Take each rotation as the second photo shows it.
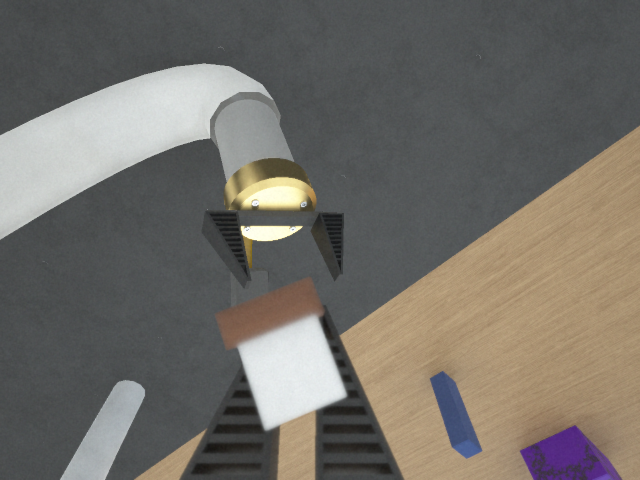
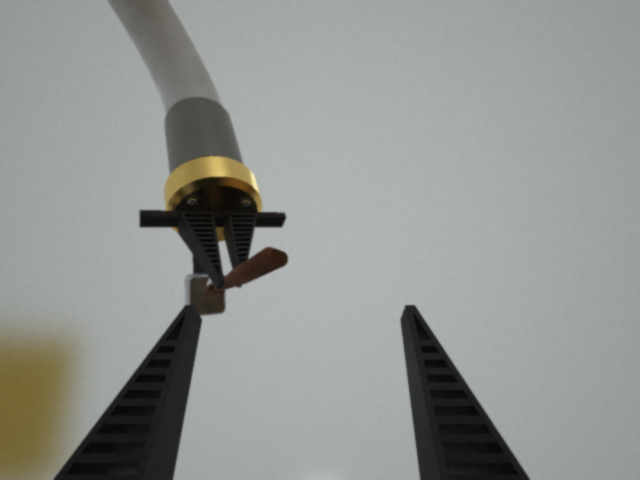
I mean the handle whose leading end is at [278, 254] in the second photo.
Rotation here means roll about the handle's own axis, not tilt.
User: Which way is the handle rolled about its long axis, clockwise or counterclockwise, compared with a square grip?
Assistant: Clockwise
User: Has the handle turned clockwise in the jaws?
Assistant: Yes
